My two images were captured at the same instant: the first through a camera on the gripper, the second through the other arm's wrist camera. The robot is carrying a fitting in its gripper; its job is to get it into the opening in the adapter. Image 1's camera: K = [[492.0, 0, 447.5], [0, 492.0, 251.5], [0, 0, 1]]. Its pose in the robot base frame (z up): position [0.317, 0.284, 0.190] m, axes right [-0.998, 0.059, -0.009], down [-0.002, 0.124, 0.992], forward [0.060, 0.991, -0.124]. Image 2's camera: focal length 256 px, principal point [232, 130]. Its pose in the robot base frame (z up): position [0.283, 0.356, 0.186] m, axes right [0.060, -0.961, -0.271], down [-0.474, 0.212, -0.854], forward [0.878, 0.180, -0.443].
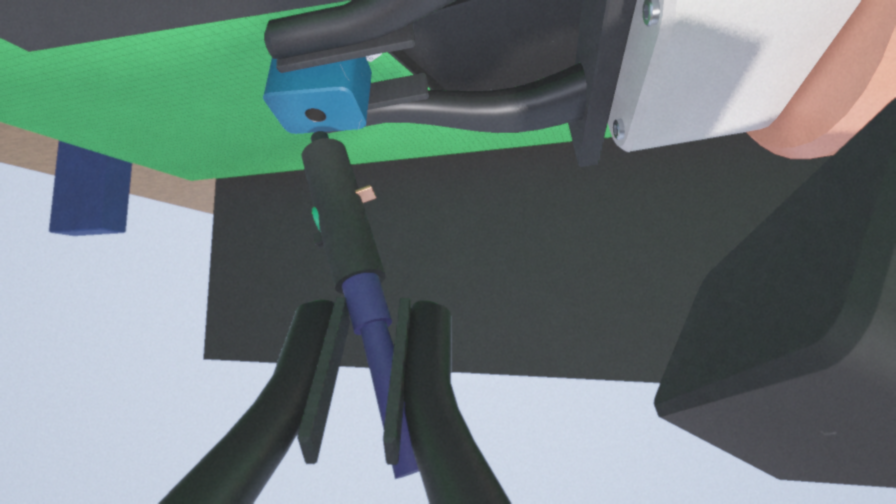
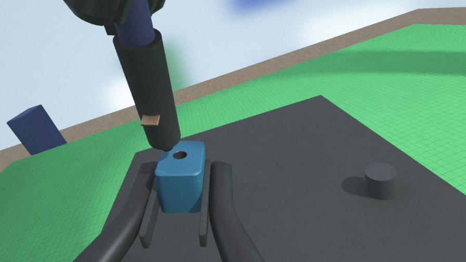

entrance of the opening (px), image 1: [315, 115]
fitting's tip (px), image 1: [319, 136]
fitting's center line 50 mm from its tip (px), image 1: [374, 331]
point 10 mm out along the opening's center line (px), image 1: [309, 151]
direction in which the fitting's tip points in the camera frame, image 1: [-0.32, -0.84, 0.43]
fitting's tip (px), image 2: [167, 147]
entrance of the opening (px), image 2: [179, 155]
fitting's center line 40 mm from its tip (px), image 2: [136, 34]
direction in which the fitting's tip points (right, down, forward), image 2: [-0.03, 0.66, 0.75]
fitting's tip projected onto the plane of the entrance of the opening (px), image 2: [168, 154]
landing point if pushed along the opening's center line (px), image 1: [321, 126]
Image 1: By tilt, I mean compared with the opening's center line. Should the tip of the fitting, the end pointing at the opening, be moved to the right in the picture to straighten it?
Yes
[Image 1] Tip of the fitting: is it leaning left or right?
Left.
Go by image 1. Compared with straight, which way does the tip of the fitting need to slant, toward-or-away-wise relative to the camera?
Toward the camera
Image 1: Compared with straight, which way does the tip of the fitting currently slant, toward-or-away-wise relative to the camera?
Away from the camera
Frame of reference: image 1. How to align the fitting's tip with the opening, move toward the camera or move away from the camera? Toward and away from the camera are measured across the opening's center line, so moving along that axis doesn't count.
toward
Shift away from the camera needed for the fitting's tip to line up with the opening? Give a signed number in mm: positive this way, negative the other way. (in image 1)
-3.6
